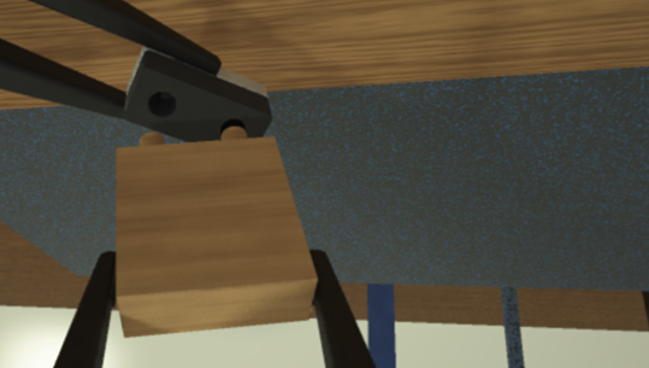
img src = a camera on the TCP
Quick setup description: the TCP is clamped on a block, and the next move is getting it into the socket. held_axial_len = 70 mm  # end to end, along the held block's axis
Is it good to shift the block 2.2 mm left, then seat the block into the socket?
Not yet. That move goes the wrong way. Swing the block's tail end 4 degrees left and 5 degrees to the near side, pivoting on its tip. Twist it 25 degrees clockwise, as seen from its tail end. Move the block 2.2 mm right. Then push it straight in.

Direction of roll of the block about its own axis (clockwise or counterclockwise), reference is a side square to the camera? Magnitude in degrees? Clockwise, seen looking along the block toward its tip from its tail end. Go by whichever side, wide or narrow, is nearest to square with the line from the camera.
Clockwise, 5 degrees

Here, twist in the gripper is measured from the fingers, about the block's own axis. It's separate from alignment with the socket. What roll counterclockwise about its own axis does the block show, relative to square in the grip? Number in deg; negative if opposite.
0
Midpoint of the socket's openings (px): (198, 118)
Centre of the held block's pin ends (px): (193, 138)
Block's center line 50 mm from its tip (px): (209, 250)
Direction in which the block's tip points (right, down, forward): [-0.11, -0.71, 0.70]
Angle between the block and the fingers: 9 degrees
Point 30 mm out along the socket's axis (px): (201, 168)
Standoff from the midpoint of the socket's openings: 13.2 mm
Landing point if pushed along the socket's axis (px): (192, 117)
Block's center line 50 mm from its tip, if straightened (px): (196, 241)
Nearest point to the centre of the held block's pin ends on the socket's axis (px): (199, 139)
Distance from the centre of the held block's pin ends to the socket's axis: 2.2 mm
